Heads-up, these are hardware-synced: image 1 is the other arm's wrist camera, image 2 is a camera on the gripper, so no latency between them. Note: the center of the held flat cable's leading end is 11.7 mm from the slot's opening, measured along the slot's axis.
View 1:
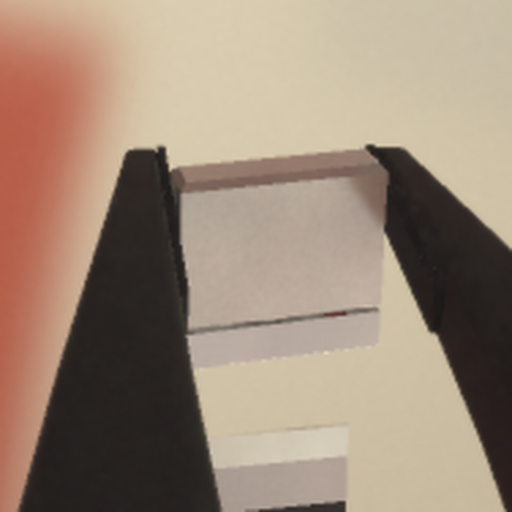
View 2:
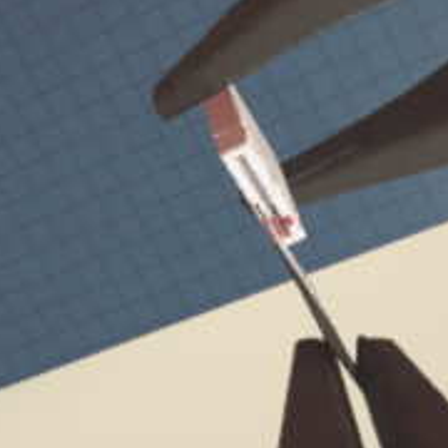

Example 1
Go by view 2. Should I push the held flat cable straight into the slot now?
No. Tilt the held flat cable's tail end 6° left and 3° away from the camera, pivoting on its tip. Then slide it straight in.
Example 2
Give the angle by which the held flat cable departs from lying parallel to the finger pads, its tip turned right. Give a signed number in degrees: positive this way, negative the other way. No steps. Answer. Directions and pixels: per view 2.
-12
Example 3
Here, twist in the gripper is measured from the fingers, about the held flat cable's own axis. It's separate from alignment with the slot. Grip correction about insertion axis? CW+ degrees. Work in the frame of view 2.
+30°
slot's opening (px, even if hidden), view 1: (272, 346)
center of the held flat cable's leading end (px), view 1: (269, 431)
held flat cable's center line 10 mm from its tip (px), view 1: (268, 507)
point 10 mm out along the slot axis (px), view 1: (270, 417)
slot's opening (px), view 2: (265, 198)
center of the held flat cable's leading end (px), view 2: (282, 243)
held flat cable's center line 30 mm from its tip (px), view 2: (356, 383)
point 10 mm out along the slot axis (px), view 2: (279, 238)
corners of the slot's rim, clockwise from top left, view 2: (235, 158), (243, 154), (292, 235), (285, 239)
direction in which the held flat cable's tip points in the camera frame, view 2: [-0.22, -0.45, 0.87]
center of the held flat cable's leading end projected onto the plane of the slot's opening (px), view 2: (266, 196)
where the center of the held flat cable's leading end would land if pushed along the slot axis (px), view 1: (271, 348)
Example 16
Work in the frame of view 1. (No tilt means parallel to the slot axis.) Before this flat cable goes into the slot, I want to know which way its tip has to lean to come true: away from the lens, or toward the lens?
Toward the lens
